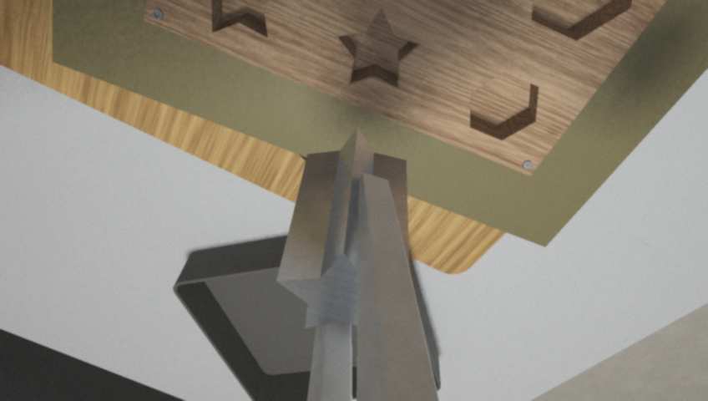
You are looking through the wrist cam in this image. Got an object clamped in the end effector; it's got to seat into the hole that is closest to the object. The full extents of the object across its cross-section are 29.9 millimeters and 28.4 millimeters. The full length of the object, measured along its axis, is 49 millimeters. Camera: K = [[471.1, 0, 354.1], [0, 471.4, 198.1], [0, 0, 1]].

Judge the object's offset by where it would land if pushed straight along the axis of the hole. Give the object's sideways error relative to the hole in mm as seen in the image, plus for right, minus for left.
-2 mm
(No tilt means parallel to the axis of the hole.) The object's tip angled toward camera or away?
toward
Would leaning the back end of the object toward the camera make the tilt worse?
No
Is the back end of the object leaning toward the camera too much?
No
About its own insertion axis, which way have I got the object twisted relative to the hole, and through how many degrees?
Counterclockwise, through 2 degrees.
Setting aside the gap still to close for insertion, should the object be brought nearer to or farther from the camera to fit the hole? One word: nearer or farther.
nearer
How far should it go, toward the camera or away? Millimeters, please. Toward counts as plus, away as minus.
+7 mm
